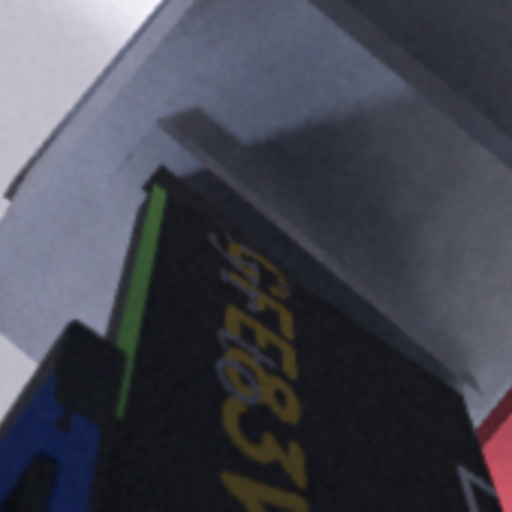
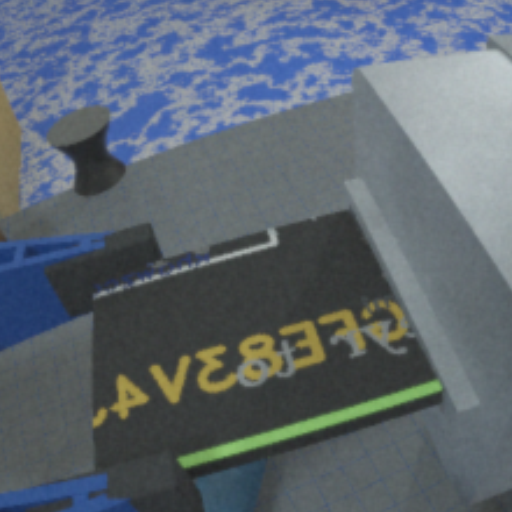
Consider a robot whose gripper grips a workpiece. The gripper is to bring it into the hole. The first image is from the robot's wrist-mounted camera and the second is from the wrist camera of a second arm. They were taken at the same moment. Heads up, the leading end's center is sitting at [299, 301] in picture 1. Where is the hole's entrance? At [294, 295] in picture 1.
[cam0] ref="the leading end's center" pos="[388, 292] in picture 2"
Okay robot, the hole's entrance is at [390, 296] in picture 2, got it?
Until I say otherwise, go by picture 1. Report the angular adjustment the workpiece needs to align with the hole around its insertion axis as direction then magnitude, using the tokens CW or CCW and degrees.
CW 6
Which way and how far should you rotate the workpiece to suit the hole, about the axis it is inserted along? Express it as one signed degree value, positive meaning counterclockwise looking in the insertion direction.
-6°
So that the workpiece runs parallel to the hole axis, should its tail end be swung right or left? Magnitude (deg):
0 degrees
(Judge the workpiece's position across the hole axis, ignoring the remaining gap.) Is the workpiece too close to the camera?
No.
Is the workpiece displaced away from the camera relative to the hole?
Yes
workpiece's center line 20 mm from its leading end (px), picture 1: [307, 373]
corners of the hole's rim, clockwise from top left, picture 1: [161, 163], [449, 403], [428, 428], [140, 188]
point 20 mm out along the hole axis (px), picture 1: [301, 367]
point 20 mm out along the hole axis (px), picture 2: [314, 317]
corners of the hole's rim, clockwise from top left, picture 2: [348, 202], [446, 403], [443, 416], [349, 217]
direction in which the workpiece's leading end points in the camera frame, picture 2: [0.94, -0.27, 0.19]
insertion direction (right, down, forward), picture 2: [0.94, -0.27, 0.19]
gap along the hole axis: 0.2 mm
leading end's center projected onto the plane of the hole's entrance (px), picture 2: [389, 292]
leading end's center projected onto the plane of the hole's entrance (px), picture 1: [299, 300]
